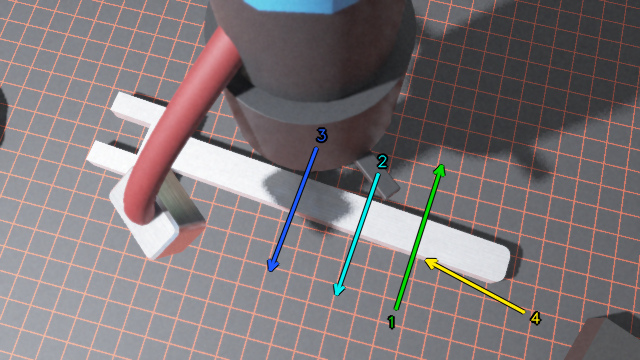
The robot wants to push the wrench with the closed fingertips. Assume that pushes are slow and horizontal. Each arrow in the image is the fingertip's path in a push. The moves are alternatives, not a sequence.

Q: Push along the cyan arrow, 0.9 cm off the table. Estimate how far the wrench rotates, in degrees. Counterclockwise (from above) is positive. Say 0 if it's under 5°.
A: -28

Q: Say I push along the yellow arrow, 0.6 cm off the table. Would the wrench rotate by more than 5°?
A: No
